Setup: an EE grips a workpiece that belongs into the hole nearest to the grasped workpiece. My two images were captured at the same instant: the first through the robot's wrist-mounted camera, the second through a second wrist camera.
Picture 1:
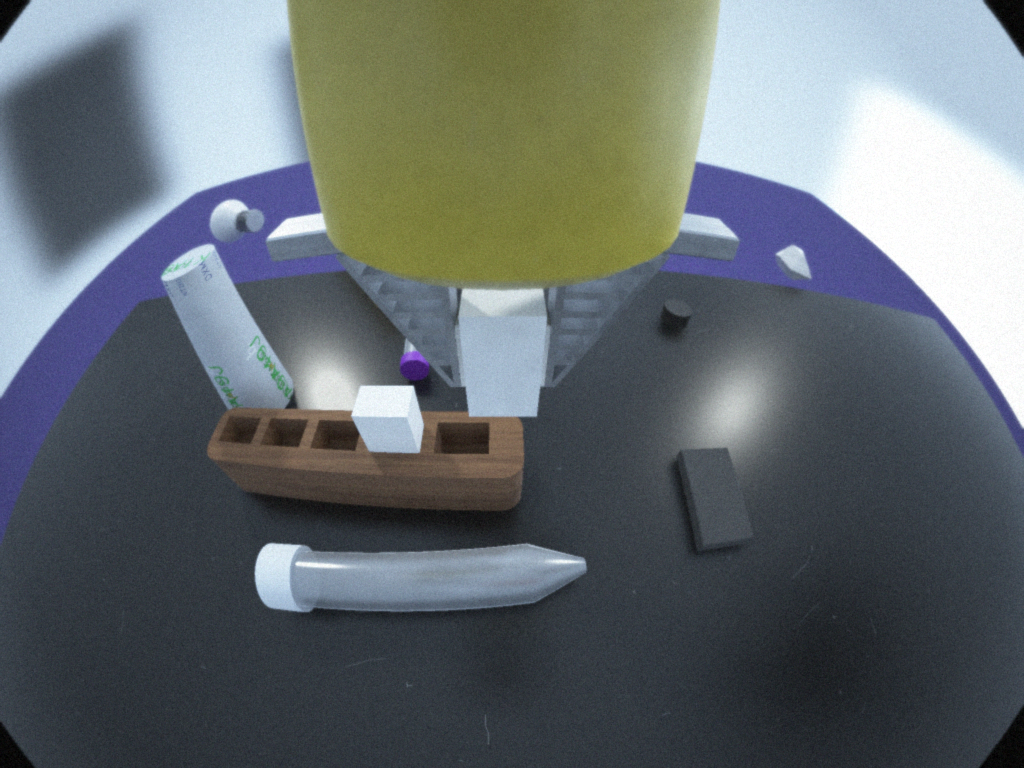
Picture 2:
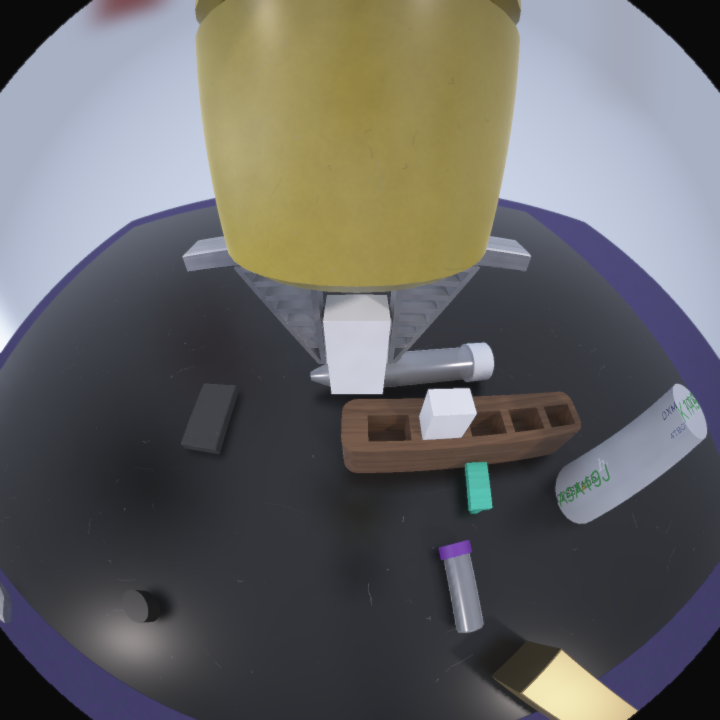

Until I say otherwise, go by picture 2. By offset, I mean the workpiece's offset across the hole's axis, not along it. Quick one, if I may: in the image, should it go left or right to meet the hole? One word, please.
right
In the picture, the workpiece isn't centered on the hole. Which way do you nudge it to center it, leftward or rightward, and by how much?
Rightward, 15.9 mm
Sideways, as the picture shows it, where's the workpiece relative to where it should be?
Too far left
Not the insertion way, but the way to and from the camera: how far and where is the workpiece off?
3.9 mm too far from the camera
